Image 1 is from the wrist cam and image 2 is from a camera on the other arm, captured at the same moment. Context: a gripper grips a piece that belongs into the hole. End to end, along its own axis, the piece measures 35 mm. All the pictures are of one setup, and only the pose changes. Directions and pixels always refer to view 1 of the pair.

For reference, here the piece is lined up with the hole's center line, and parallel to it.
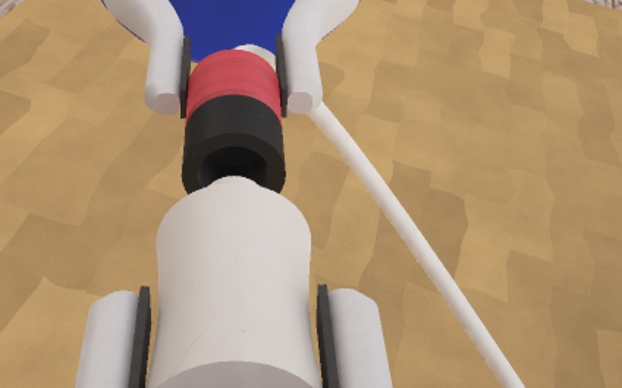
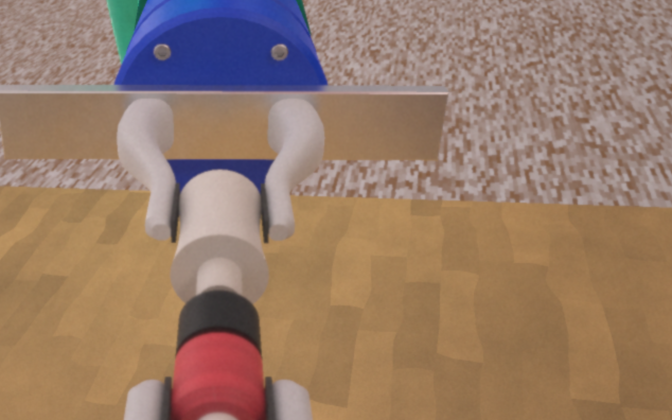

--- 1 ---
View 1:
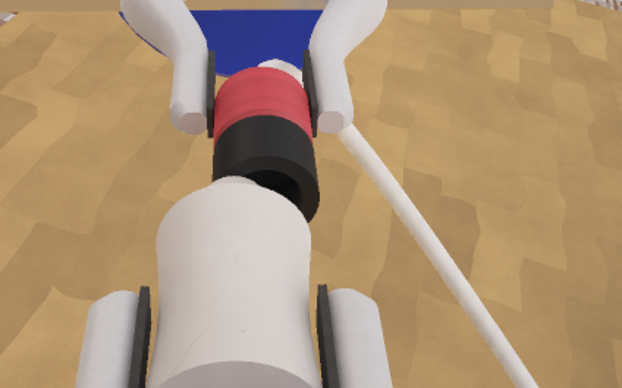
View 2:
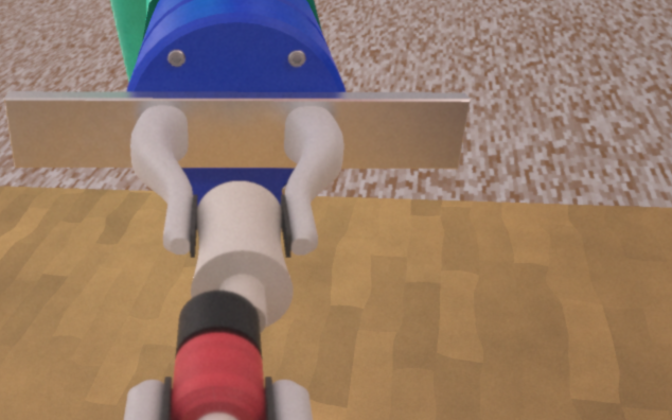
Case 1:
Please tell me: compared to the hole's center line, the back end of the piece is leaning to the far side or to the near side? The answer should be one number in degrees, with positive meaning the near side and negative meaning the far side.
0.0
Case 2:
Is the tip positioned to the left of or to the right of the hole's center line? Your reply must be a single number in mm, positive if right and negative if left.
-4.5
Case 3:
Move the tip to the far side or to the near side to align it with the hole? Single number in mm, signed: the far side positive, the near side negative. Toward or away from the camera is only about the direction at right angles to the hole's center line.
0.1
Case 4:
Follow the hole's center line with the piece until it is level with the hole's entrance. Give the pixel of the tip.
x=233, y=199

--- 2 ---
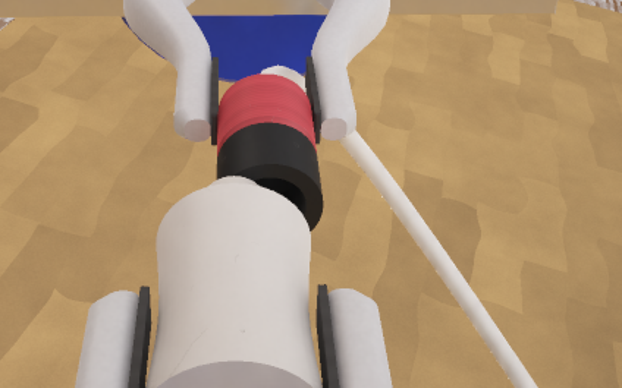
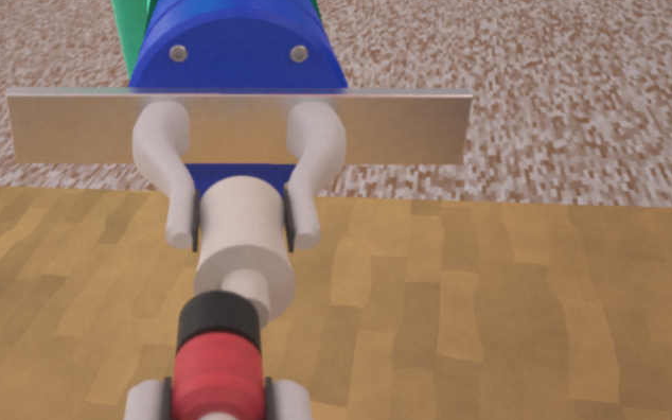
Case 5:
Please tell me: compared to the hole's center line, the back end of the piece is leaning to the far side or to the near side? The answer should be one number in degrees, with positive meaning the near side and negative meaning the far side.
0.0
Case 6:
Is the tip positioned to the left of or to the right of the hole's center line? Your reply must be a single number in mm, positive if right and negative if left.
-5.0
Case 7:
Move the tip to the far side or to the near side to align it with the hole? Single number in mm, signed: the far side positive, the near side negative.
1.5
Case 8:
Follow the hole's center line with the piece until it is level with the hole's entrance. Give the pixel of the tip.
x=233, y=199
